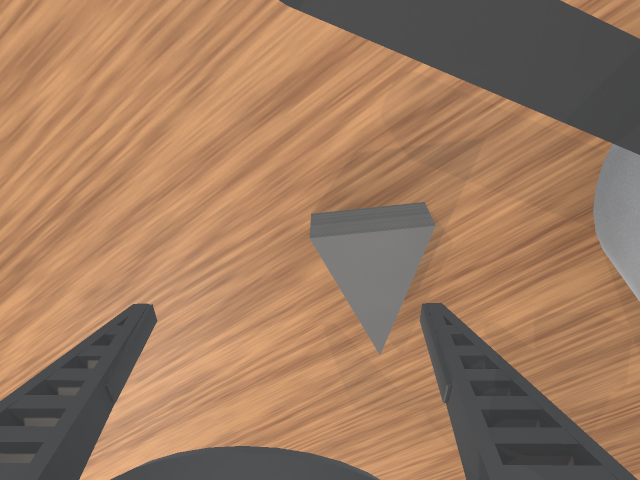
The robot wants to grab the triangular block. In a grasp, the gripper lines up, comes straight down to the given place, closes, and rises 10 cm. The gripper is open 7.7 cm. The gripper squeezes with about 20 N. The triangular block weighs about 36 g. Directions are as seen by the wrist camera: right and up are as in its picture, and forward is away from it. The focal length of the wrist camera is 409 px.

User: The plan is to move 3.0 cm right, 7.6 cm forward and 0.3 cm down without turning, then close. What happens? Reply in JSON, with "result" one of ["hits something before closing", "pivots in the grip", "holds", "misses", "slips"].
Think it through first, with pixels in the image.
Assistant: Open fingertips: (282, 290) and (443, 289)
Their height above the table: 1.2 cm
Way in: clear.
The fingers overlap it by 0.9 cm from their tips.
Width at the pads: 2.5 cm
Once gripped, the pads press on it about 20° from head-on.
Weight: about 36 g
Center of mass: (372, 264), 1.4 cm horizontally from the middle of where it's gripped
The pads can hold that.
Answer: {"result": "holds"}

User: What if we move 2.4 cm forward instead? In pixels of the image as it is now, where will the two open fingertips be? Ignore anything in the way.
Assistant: (183, 299) and (403, 299)

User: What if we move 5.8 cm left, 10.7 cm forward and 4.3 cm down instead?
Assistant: (129, 356) and (267, 356)
